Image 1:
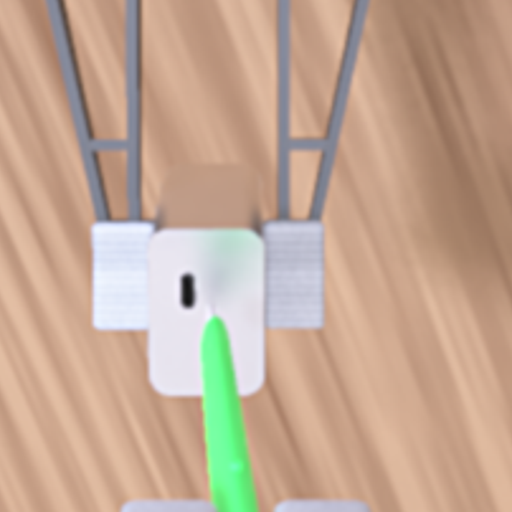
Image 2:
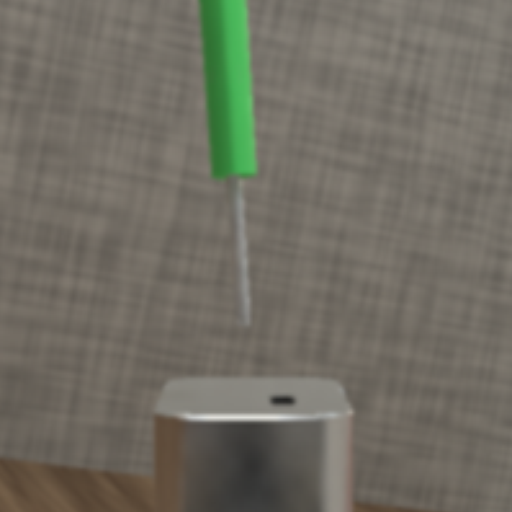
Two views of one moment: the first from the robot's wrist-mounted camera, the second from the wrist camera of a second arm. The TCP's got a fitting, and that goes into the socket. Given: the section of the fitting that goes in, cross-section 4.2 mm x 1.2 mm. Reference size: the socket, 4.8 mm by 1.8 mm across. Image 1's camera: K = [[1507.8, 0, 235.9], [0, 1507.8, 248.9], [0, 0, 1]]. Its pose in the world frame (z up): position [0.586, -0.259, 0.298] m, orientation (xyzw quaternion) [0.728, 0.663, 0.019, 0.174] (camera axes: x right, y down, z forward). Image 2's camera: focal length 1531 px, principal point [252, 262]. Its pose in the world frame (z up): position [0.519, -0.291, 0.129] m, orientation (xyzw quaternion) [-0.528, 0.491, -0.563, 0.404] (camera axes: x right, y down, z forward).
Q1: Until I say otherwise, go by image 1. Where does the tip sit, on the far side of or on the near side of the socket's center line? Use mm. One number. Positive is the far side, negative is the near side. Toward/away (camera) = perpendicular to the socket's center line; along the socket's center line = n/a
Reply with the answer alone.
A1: 1
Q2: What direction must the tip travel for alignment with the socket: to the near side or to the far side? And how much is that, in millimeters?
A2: near side, 1 mm
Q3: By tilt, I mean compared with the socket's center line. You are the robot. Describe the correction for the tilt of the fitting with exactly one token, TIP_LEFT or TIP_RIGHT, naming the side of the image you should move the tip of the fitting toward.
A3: TIP_RIGHT
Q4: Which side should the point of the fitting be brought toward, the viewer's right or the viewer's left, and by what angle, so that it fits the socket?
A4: The viewer's right, 4°
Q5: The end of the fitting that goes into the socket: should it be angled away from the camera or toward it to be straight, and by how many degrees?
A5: Away from the camera, 2°
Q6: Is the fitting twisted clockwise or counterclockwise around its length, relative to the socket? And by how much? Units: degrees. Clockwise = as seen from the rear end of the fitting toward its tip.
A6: 0 degrees
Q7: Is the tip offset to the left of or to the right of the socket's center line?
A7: right
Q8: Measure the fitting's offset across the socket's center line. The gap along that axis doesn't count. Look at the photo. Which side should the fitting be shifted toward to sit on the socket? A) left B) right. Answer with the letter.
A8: A
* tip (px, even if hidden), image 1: [211, 315]
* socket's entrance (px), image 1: [187, 291]
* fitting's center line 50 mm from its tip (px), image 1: [233, 499]
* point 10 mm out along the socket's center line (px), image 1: [184, 314]
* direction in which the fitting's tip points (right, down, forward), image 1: [-0.06, -0.32, 0.95]
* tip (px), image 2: [243, 325]
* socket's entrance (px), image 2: [282, 400]
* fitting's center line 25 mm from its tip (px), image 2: [223, 21]
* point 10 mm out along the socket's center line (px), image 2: [282, 277]
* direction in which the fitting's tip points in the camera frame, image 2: [0.07, 1.00, 0.00]
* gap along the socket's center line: 6 mm
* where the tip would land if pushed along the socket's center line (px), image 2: [243, 397]
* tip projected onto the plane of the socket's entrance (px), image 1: [212, 301]
